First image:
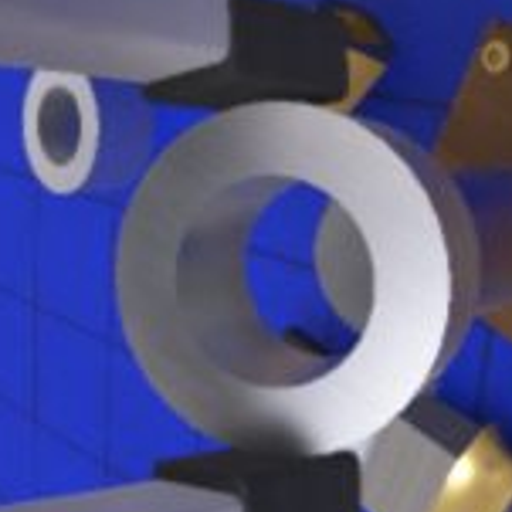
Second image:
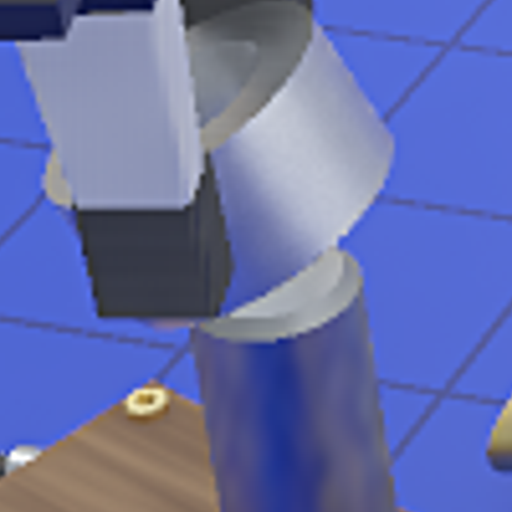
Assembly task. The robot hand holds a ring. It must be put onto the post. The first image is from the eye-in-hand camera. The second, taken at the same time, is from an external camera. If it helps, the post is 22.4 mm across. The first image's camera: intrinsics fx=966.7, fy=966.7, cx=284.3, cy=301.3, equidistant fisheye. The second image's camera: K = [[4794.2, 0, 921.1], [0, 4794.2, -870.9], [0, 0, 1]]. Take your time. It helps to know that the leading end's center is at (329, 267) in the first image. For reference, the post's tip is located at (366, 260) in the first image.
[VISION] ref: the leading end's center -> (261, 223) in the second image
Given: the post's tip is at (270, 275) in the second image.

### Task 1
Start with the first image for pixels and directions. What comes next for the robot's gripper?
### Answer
Swing the ring's rear end 23.3° away from the camera, pivoting on its leading end. Then push it straight on.

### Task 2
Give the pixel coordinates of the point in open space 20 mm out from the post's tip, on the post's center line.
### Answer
(259, 281)

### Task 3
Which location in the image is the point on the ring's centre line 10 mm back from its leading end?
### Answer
(302, 274)

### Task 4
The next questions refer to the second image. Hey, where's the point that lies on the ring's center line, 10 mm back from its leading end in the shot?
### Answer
(219, 161)

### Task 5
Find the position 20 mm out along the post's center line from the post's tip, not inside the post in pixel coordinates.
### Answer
(248, 138)

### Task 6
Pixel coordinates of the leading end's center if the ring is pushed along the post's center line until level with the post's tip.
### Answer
(269, 275)

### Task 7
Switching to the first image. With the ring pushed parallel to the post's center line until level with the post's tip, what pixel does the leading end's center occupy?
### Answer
(367, 260)

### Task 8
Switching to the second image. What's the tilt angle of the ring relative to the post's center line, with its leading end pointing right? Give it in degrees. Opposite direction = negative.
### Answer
22.5
